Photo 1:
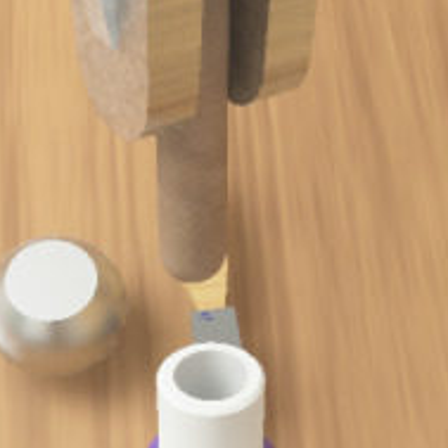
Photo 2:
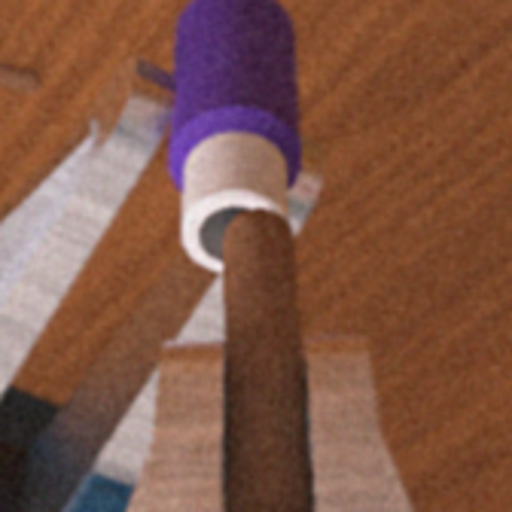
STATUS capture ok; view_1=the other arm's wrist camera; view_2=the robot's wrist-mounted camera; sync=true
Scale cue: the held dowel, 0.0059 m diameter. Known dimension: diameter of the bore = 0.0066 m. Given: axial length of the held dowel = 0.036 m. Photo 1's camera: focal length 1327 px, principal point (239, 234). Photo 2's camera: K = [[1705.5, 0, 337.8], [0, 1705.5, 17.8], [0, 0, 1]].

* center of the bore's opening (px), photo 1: (211, 374)
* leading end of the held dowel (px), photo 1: (192, 276)
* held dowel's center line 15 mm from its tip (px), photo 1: (191, 127)
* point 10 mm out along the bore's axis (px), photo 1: (211, 283)
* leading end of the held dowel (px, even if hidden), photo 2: (258, 221)
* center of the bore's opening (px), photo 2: (235, 235)
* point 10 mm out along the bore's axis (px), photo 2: (236, 314)
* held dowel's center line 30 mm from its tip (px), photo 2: (268, 499)
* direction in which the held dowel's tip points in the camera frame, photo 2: [-0.06, -0.52, 0.85]
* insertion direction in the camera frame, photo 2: [-0.05, -0.54, 0.84]
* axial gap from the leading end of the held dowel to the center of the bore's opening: 5.8 mm
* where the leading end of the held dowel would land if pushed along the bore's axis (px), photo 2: (257, 178)
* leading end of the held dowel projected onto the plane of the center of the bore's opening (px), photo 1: (193, 327)
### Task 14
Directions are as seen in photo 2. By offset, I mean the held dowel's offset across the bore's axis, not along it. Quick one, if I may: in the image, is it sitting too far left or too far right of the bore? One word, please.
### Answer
right
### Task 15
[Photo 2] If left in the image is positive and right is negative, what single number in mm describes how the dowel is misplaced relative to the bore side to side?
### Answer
-1.9 mm
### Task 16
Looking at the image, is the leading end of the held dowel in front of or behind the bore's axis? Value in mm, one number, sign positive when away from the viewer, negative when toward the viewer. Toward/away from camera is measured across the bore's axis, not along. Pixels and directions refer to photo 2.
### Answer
-6.3
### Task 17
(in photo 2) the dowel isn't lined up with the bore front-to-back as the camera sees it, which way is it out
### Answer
forward, toward the camera
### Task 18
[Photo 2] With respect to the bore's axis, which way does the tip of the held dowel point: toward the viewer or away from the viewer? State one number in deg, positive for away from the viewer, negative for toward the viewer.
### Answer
+1
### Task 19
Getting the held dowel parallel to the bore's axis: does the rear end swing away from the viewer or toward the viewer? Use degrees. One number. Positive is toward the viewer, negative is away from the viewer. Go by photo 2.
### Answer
-1
